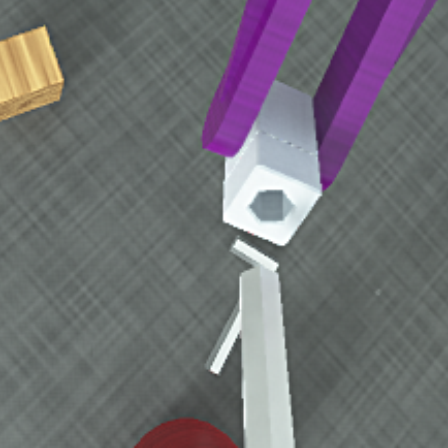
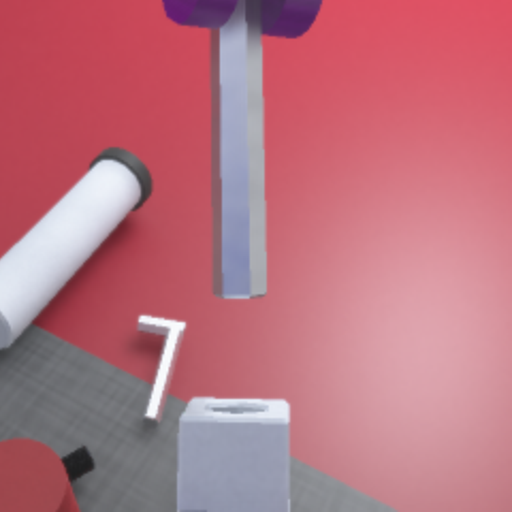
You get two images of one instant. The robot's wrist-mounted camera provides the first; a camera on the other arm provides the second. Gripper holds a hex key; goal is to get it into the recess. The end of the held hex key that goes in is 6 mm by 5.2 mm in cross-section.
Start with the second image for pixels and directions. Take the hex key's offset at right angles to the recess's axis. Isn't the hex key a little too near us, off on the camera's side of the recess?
No

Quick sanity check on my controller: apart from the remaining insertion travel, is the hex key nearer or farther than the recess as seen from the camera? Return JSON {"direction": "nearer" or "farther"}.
{"direction": "farther"}

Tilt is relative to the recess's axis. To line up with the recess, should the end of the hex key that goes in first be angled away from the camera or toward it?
toward

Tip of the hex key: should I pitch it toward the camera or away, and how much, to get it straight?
Toward, 3°

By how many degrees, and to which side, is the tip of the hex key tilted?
2° to the right

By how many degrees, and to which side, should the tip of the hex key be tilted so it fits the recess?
2° to the left
